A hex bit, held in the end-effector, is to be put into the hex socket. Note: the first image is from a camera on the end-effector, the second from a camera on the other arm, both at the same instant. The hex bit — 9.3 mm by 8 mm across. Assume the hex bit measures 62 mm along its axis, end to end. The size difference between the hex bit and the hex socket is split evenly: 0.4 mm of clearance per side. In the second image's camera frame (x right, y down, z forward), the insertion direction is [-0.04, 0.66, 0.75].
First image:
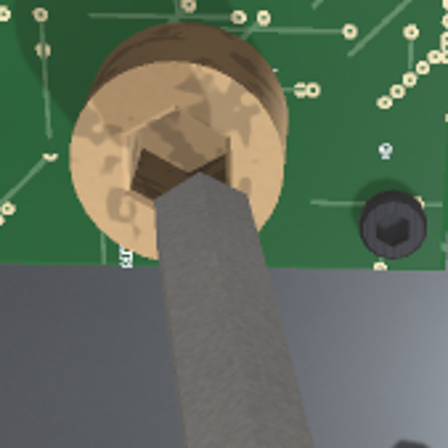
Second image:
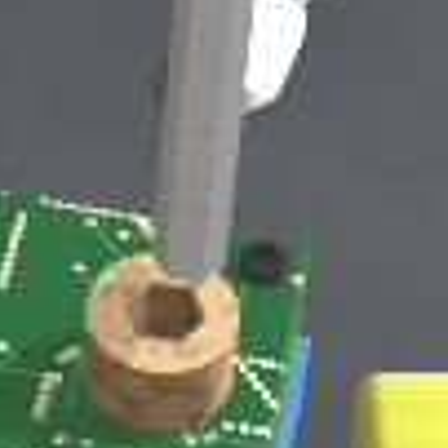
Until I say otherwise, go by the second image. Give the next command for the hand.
Swing the hex bit's back end 9 deg nearer to the camera, pivoting on its tip. Shift the hex bit 3 mm to the left and 2 mm nearer to the camera. Then guide it straight in.
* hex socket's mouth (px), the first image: (176, 165)
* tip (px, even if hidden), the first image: (201, 219)
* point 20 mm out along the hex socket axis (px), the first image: (154, 255)
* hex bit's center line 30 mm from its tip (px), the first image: (233, 380)
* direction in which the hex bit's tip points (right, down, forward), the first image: [-0.15, -0.46, 0.87]
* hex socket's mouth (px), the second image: (163, 311)
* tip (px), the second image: (187, 262)
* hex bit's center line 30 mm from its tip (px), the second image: (207, 71)
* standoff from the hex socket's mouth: 7 mm
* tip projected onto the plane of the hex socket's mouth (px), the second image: (184, 298)
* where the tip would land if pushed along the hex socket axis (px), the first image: (207, 188)
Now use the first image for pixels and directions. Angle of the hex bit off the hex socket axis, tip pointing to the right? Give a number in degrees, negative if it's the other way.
-8
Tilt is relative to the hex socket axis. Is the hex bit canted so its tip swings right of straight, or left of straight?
Left
